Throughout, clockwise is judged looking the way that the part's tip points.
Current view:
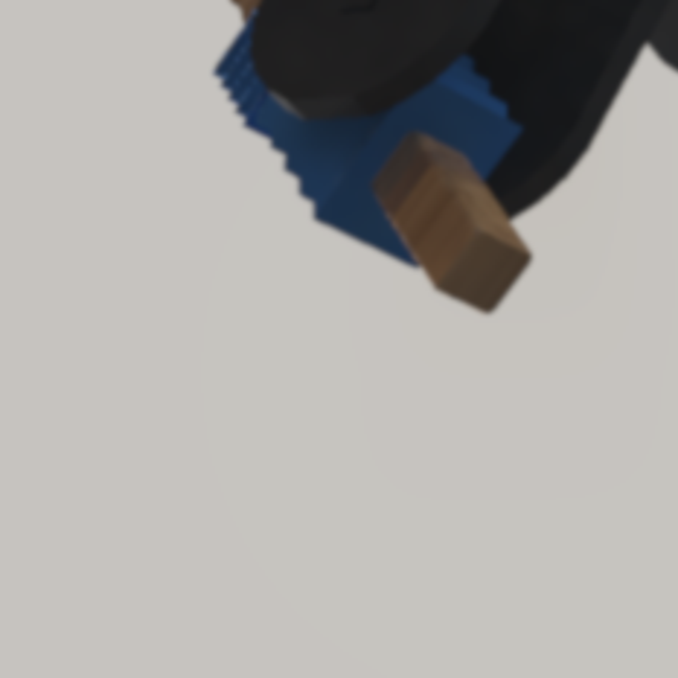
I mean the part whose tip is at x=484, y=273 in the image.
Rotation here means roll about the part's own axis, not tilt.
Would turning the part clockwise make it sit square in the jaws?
No
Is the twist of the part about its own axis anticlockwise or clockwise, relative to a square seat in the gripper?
Clockwise
